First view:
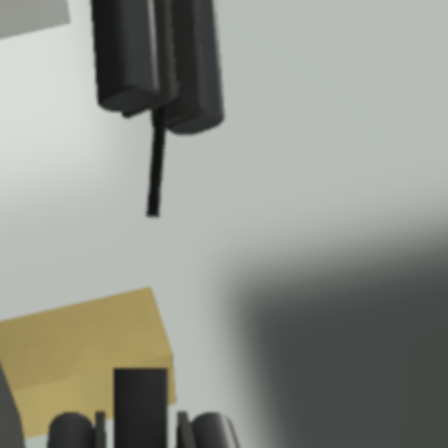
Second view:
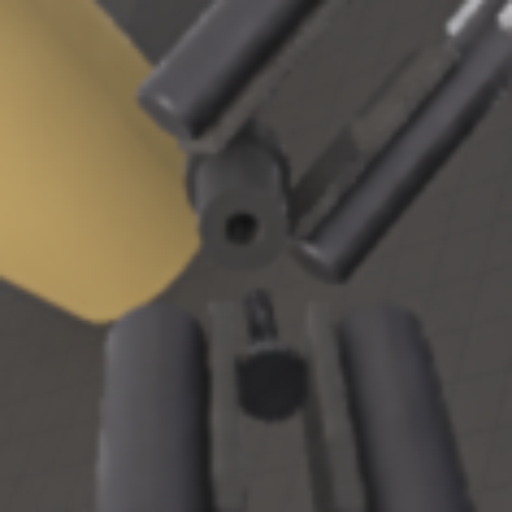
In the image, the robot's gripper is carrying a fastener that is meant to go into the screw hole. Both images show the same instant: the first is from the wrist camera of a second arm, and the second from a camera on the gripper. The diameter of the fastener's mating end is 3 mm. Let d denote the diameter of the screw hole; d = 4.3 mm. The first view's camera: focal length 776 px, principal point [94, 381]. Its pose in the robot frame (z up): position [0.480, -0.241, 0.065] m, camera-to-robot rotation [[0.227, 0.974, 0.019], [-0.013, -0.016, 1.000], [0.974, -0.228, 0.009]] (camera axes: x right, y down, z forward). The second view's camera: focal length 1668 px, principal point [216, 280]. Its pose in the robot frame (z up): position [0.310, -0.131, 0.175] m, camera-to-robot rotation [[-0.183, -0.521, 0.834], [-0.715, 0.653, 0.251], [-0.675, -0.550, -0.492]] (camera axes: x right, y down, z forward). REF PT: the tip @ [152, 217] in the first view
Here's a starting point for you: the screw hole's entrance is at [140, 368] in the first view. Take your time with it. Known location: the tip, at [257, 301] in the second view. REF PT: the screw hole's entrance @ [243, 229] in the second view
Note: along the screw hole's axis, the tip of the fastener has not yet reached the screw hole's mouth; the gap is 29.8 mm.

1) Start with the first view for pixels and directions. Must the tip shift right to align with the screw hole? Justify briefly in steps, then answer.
Tip at [152, 217], screw hole at [140, 368]
Gap along the axis ≈ 29.8 mm
Pushed straight in, it lands at [152, 368]
Its miss has a component of 11.8 px right
Scale that way ≈ 5.04 px/mm
Offset = 11.8 / 5.04 = 2.3 mm
Final answer: No

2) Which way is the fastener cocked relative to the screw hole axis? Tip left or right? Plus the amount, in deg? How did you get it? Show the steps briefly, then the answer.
Tip at [152, 217]
20 mm back along its center line: [160, 113]
If it were straight, that would be at [152, 115]
The difference has a component of 8.2 px right
At about 5.14 px/mm, that's 8.2 / 5.14 = 1.6 mm
Its rear end leans asin(1.6 / 20) = 5° that way, so its tip points left
Final answer: 5° left

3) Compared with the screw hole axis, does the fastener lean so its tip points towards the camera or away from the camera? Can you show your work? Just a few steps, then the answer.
Tip at [152, 217]
20 mm back along its center line: [160, 113]
If it were straight, that would be at [152, 115]
The difference has a component of 2.3 px towards the camera
At about 1.68 px/mm, that's 2.3 / 1.68 = 1.4 mm
Its rear end leans asin(1.4 / 20) = 4° that way, so its tip points away from the camera
Final answer: Away

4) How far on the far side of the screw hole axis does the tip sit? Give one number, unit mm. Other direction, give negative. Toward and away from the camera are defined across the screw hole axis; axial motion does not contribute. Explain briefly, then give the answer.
The first view: tip at [152, 217], screw hole at [140, 368]
The second view: tip at [257, 301], screw hole at [243, 229]
Let g be the gap along the axis, d the offset away from the first view's camera, and s the offset to the right in the first view
s ≈ 2.3 mm
In the first view it looks 29.8 mm out along the axis: 1.0 g = 29.8
In the second view it looks 0.6 mm across the axis (right is positive): -0.83 d - 0.55 s = 0.6
Solving: g = 29.8 mm, d = -2.2 mm
Final answer: -2.2
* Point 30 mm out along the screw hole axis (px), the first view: [140, 218]
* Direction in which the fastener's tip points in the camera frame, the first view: [-0.07, 0.99, 0.09]
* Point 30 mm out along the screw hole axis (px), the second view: [254, 331]
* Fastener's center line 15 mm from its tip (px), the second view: [265, 348]
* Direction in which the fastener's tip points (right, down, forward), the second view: [-0.03, -0.28, 0.96]
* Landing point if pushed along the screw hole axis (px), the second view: [245, 204]
